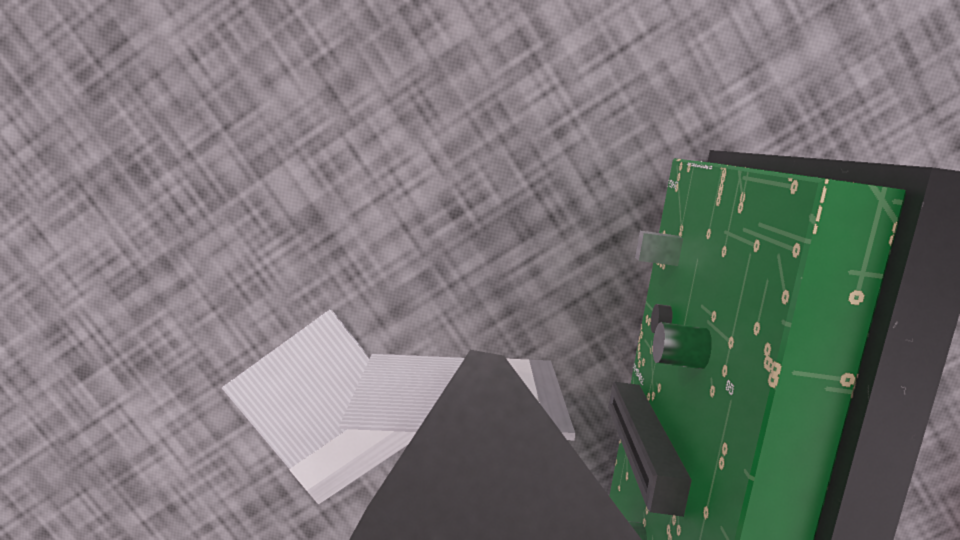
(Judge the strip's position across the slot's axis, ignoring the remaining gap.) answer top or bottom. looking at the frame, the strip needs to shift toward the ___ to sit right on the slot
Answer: bottom
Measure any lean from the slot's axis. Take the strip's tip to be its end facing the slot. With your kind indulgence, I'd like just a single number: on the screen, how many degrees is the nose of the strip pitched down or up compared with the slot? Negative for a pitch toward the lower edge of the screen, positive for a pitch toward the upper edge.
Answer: +5°
